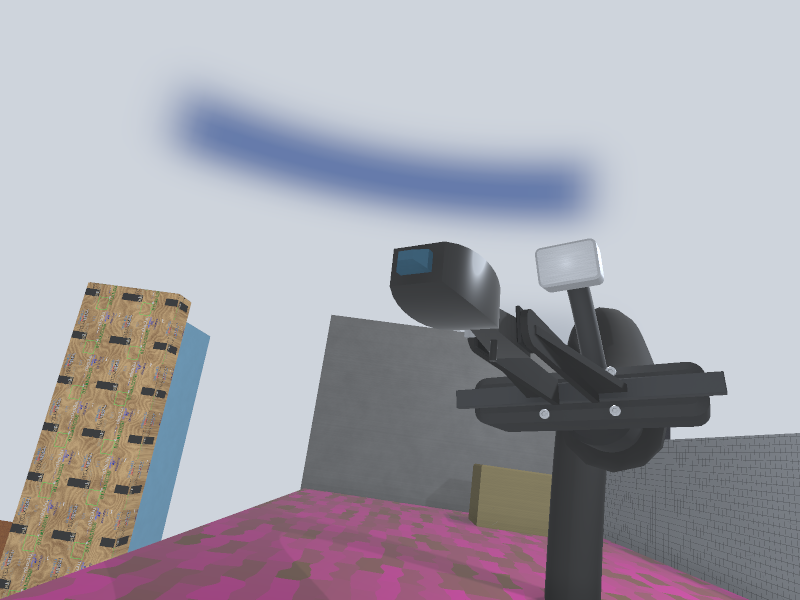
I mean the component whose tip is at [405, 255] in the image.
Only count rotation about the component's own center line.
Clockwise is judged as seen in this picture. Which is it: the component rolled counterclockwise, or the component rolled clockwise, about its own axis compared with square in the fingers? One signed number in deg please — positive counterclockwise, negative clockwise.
-4.6

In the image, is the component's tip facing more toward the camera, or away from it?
Toward
